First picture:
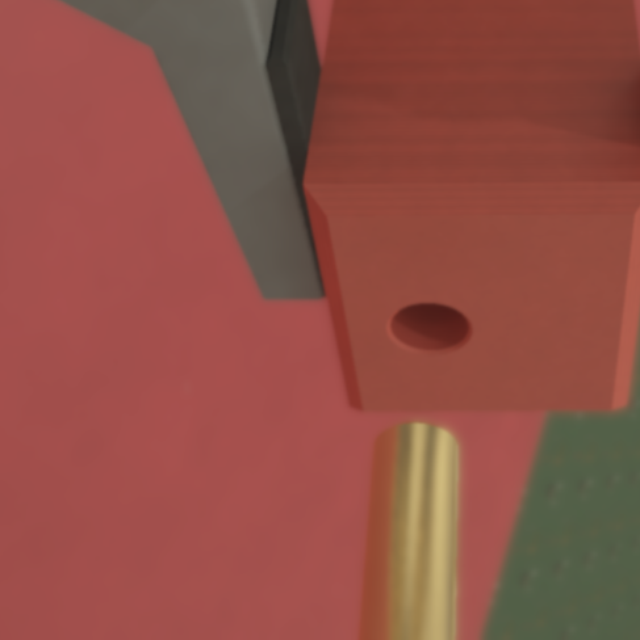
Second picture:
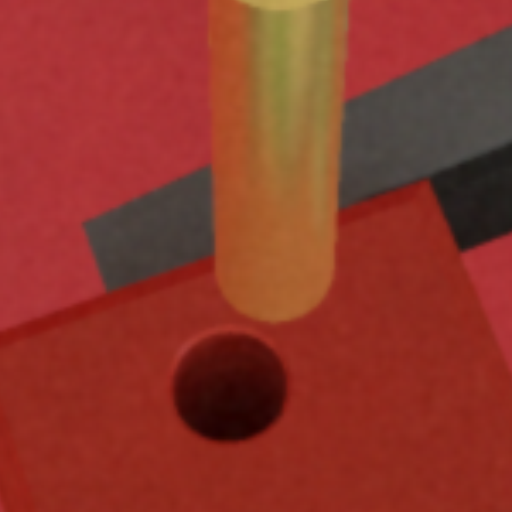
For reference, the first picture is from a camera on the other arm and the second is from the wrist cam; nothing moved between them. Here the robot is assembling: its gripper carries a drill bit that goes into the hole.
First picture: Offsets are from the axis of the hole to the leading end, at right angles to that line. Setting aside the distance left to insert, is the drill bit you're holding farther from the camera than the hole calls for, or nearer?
Nearer
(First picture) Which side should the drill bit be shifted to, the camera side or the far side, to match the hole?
The far side, 3.2 mm.
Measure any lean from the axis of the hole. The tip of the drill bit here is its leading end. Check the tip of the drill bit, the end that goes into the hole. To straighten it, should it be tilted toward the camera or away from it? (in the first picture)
Toward the camera
